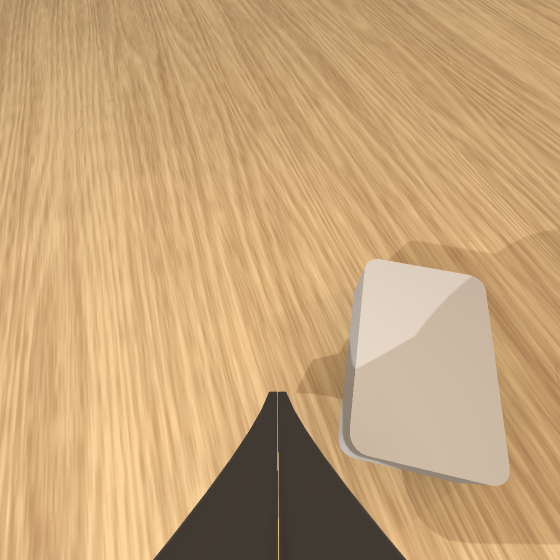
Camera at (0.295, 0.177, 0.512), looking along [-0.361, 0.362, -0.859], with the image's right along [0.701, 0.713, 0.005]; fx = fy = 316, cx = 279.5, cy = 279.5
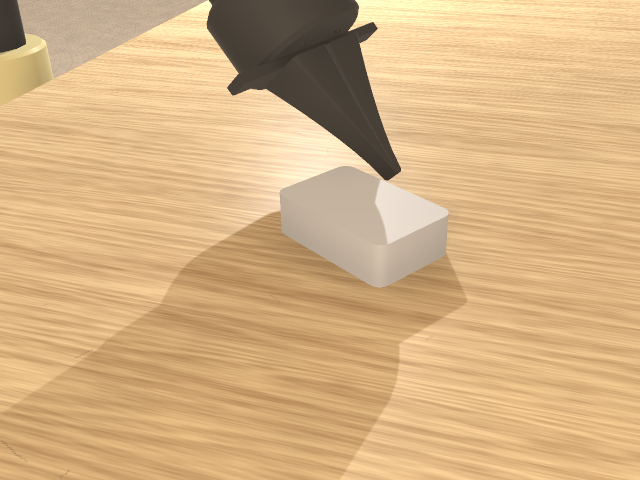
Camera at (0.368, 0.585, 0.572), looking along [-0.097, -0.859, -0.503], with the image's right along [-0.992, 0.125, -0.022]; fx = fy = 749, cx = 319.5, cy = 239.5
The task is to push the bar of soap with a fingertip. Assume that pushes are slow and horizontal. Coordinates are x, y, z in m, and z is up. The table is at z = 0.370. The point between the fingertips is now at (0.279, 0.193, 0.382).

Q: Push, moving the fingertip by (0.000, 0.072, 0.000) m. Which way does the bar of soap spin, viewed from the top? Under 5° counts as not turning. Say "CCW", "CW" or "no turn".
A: CW

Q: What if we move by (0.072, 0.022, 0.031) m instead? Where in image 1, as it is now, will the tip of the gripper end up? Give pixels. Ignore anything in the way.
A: (543, 530)
